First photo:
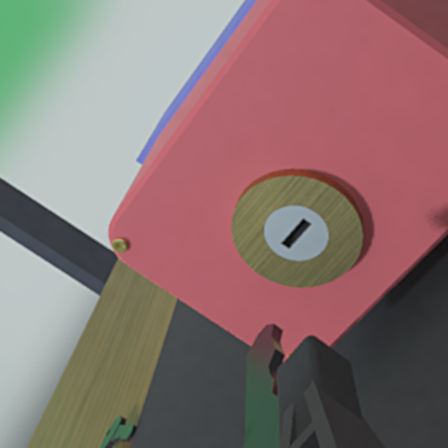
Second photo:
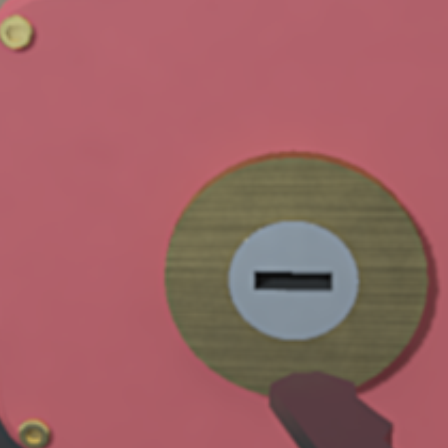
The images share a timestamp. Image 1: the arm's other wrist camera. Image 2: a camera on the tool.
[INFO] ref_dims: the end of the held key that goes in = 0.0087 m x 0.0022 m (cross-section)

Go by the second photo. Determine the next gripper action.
Swing the held key's rear end 16 deg to the left, pivoting on its tip. Roll it 3 deg anticlockwise, as seen from its rear end. Shift the held key 1.3 mm to the left and 2.4 mm further from the camera. Then push it straight in.
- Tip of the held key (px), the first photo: (266, 333)
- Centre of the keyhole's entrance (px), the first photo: (296, 233)
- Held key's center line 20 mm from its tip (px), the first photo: (267, 388)
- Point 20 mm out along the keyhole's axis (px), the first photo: (285, 286)
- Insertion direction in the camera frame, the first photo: [0.17, -0.43, 0.89]
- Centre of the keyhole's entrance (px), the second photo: (292, 281)
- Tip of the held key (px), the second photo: (306, 382)
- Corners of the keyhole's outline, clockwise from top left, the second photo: (253, 270), (332, 271), (332, 291), (253, 290)
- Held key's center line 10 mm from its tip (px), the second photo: (339, 423)
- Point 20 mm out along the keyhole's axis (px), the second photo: (292, 339)
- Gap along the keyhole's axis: 38.0 mm
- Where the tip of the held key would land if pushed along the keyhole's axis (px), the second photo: (303, 262)
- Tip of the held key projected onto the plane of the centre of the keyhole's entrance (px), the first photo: (290, 224)
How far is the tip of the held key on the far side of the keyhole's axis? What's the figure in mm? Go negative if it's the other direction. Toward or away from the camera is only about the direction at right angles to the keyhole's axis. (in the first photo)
-2.1
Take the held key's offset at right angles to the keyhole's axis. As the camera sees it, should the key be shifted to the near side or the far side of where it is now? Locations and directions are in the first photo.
the far side
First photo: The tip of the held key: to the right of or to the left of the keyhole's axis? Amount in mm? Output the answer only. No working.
Left, 1.6 mm
